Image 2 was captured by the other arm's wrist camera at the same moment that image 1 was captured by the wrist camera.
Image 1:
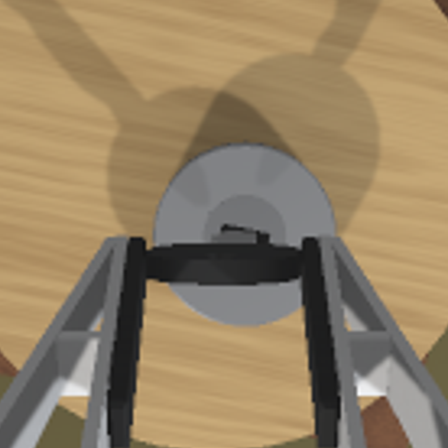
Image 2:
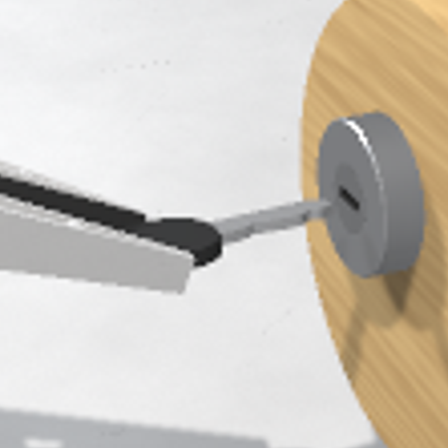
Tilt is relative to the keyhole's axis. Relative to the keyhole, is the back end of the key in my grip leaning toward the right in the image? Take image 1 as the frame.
No

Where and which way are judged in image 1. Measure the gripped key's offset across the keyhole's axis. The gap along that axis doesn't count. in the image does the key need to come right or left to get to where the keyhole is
right

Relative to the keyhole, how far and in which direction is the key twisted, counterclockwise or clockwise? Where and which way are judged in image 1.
It's twisted 11.7° counterclockwise.

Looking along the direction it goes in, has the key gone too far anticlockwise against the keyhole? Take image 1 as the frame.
Yes
